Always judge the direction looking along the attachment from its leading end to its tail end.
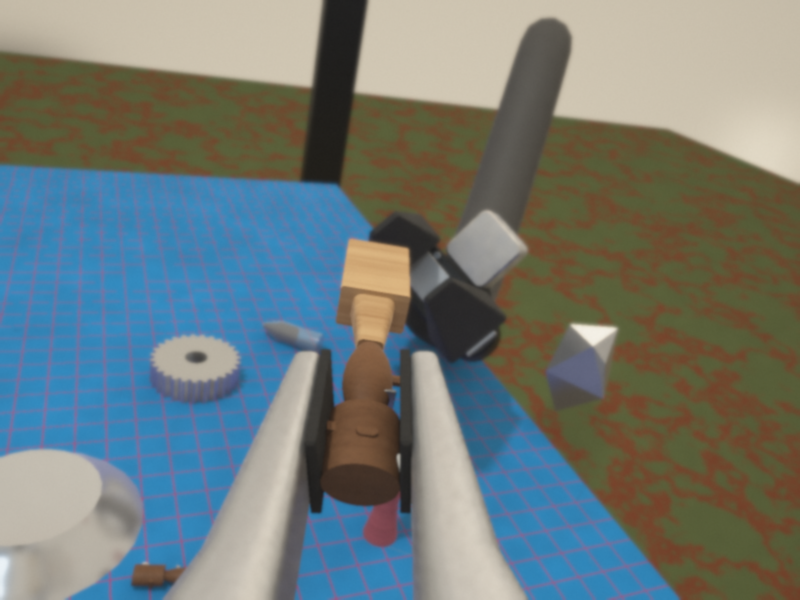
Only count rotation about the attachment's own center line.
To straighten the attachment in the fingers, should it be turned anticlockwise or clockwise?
clockwise
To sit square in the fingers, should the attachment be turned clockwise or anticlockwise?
clockwise
